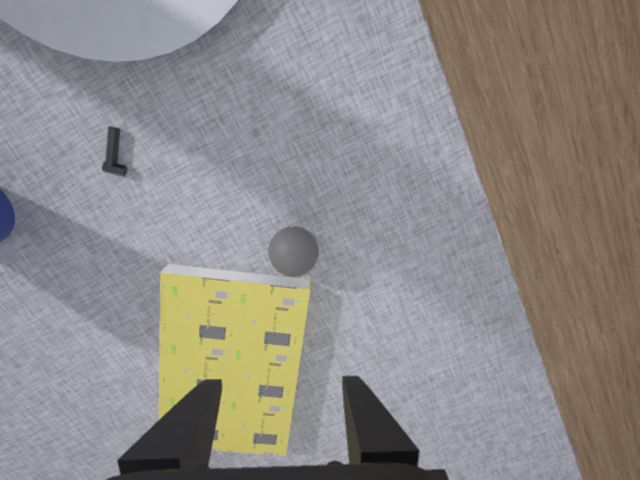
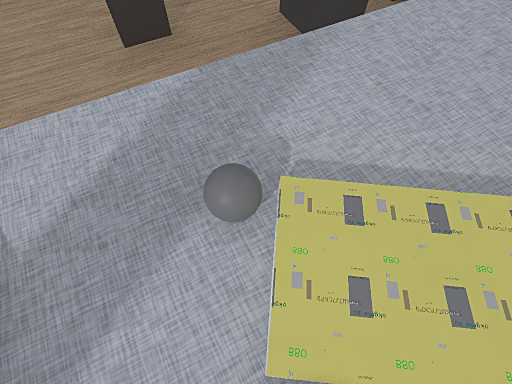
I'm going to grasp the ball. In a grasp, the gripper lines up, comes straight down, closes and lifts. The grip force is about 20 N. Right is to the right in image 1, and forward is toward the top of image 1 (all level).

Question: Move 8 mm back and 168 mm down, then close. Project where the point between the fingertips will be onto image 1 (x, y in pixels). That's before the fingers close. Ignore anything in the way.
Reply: [293, 254]

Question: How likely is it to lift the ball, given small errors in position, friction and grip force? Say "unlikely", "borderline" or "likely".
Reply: borderline
